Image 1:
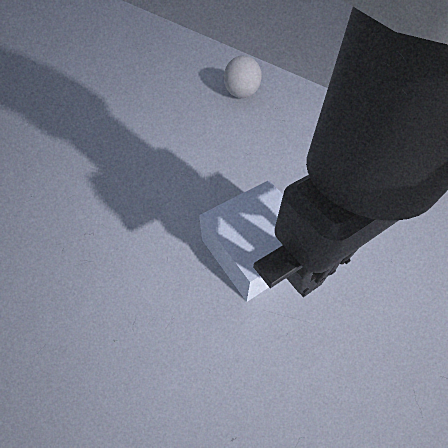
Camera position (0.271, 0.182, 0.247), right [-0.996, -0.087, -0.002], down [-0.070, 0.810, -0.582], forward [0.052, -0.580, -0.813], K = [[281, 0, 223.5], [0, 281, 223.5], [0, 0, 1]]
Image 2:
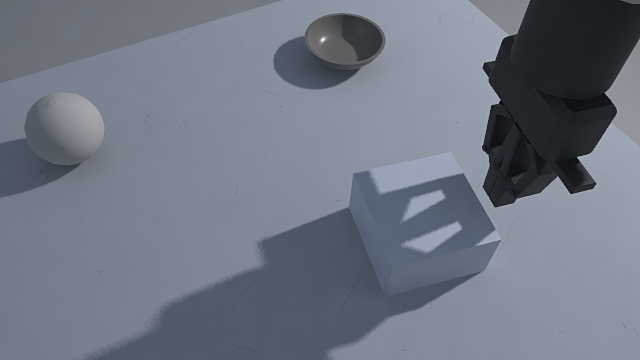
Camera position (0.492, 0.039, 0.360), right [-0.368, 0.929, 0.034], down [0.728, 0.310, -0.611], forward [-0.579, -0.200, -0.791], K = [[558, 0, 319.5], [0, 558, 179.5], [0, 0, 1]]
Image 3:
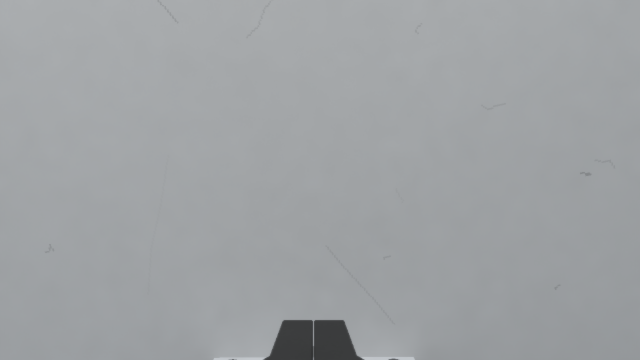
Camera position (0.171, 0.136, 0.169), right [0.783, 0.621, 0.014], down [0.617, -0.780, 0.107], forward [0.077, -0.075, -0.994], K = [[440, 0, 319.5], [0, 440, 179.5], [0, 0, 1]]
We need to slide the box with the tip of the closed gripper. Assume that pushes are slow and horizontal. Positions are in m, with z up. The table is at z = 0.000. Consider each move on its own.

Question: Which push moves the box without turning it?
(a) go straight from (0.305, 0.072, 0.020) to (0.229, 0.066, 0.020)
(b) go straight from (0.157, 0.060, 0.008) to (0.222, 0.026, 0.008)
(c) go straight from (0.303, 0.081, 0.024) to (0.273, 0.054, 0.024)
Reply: (c)

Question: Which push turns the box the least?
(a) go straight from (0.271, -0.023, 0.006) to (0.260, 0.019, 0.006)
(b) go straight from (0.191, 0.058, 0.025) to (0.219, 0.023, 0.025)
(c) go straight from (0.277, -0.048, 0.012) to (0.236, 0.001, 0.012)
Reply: (a)

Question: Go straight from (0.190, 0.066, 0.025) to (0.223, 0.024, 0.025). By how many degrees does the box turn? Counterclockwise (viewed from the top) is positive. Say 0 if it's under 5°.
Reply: 22

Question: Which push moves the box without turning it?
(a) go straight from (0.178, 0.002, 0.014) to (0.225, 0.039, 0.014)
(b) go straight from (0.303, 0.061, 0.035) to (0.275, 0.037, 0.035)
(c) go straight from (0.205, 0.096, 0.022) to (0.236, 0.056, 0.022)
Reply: (c)
